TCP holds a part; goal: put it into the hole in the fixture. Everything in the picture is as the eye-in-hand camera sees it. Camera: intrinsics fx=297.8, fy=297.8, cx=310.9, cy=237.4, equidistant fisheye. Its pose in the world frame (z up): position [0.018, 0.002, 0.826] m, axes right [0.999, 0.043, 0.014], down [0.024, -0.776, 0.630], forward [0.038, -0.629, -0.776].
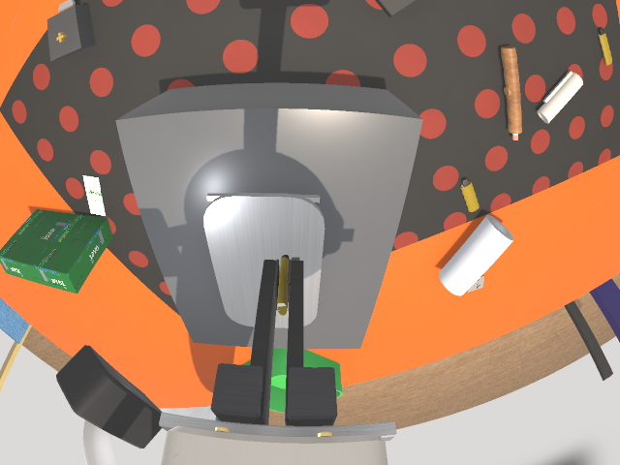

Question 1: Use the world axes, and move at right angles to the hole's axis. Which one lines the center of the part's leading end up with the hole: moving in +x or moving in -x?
+x
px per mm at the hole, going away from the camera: 1.2

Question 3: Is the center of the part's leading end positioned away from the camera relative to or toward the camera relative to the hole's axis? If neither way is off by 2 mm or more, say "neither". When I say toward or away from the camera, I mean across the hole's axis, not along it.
toward

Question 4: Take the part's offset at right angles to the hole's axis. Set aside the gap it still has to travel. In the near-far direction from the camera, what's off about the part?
It's too near the camera.
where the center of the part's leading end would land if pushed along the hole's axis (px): (286, 252)
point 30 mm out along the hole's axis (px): (294, 301)

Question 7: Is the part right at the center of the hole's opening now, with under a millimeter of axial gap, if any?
no
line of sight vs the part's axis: 43°

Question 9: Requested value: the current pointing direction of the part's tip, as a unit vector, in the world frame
[0.00, 0.00, -1.00]
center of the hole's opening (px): (295, 261)
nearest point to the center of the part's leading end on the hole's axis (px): (295, 265)

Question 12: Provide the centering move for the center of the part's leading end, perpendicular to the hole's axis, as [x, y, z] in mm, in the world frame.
[5.5, -6.7, 0.0]
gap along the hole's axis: 3.7 mm

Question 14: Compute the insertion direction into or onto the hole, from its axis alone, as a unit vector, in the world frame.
[0.00, 0.00, -1.00]

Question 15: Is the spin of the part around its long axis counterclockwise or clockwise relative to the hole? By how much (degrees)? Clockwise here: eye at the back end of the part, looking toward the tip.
Hard to tell from this view: probably between 16° clockwise and 17° counterclockwise. A closer look or another angle would help.
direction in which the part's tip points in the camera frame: [-0.01, -0.63, 0.78]
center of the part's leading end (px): (285, 257)
